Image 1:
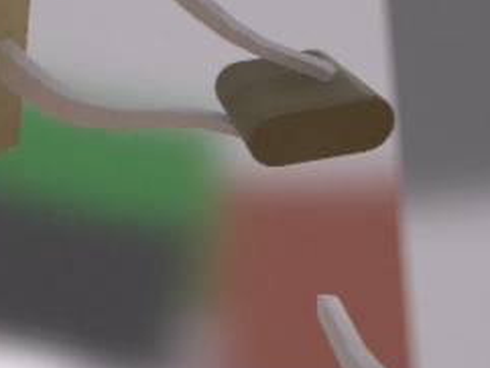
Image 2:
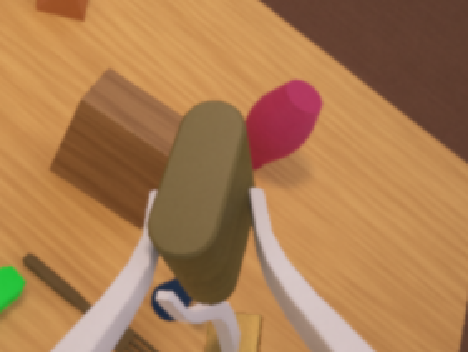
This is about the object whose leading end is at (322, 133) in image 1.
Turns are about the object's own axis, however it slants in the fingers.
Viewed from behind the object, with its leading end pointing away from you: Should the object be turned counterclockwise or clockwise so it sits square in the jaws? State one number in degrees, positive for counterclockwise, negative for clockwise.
17
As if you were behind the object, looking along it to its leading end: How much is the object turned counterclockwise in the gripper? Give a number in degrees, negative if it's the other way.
-17
